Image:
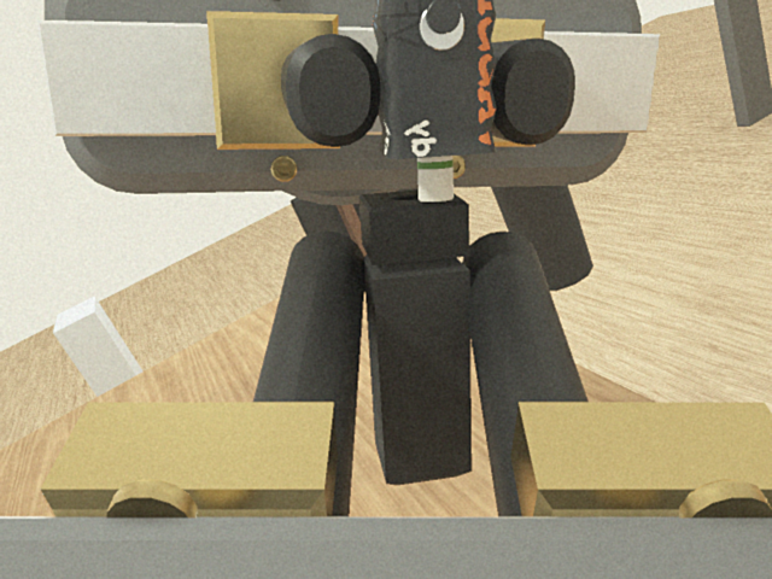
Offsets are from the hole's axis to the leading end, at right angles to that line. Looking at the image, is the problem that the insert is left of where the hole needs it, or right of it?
It's right of it.

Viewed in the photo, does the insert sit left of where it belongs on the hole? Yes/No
No

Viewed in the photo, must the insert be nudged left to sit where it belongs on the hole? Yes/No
Yes

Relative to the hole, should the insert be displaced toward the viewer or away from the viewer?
Away from the viewer

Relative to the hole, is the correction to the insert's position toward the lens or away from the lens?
Away from the lens

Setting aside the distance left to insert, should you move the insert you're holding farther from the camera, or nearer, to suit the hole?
Farther
